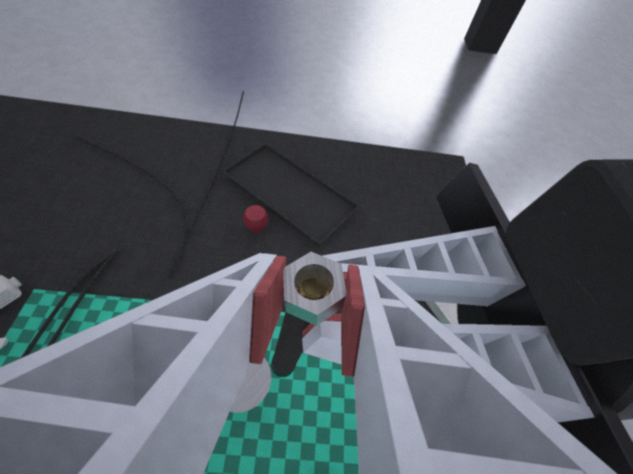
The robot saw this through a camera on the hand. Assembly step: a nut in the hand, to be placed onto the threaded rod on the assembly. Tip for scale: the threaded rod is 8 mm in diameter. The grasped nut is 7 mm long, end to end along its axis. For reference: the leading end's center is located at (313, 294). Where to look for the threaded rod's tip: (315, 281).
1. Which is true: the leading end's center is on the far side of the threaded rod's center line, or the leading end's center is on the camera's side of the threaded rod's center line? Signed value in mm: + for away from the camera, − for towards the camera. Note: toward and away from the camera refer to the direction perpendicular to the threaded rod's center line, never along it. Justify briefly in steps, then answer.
Leading end at (313, 294), threaded rod at (315, 281)
Gap along the axis ≈ 1.1 mm
Pushed straight on, it lands at (312, 296)
Its miss has a component of 15.1 px towards the camera
Scale that way ≈ 3.79 px/mm
Offset = 15.1 / 3.79 = 4.0 mm
Final answer: -4.0

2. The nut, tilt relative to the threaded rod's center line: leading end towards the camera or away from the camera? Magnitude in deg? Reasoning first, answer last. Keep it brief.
Leading end at (313, 294)
10 mm back along its center line: (314, 274)
If it were straight, that would be at (322, 273)
The difference has a component of 3.2 px towards the camera
At about 4.24 px/mm, that's 3.2 / 4.24 = 0.8 mm
Its tail end leans asin(0.8 / 10) = 5° that way, so its leading end points away from the camera
Final answer: 5 degrees away

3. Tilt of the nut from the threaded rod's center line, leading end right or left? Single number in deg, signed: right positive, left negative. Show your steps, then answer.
Leading end at (313, 294)
10 mm back along its center line: (314, 274)
If it were straight, that would be at (322, 273)
The difference has a component of 6.9 px left
At about 4.93 px/mm, that's 6.9 / 4.93 = 1.4 mm
Its tail end leans asin(1.4 / 10) = 8° that way, so its leading end points right
Final answer: 8

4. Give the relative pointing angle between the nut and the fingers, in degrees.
48

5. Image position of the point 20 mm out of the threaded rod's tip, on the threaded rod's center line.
(334, 232)
